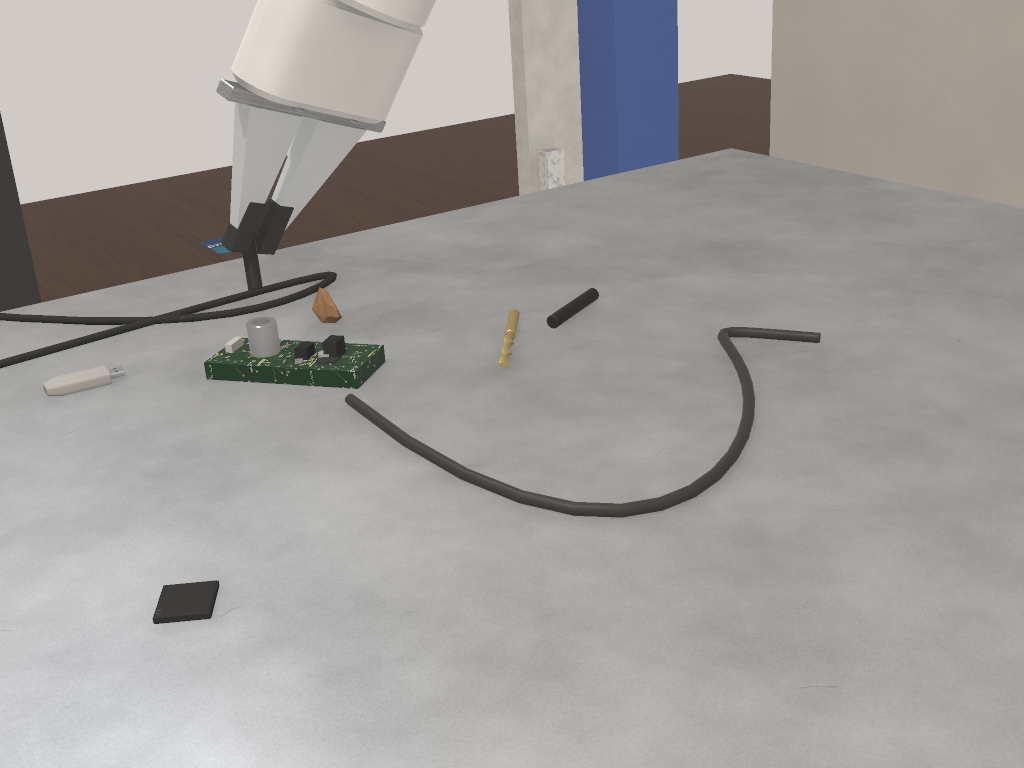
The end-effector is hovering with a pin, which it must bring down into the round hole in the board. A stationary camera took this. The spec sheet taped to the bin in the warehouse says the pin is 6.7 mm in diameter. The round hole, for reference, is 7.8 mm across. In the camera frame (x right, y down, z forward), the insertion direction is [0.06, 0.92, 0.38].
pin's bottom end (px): [255, 290]
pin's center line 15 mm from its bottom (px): [250, 258]
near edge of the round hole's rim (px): [261, 324]
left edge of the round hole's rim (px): [252, 322]
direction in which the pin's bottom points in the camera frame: [0.17, 0.98, -0.08]
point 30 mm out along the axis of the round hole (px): [251, 258]
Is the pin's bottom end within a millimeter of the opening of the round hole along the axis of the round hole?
no
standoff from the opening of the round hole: 14.1 mm
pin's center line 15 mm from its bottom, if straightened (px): [251, 258]
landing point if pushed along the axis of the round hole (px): [260, 319]
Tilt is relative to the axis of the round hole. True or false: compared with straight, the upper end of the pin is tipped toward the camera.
False
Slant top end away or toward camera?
toward
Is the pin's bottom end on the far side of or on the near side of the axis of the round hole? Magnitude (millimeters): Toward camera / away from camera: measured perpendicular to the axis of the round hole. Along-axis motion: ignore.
far side, 2.6 mm
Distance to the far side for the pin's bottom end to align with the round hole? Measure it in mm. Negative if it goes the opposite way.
-2.6
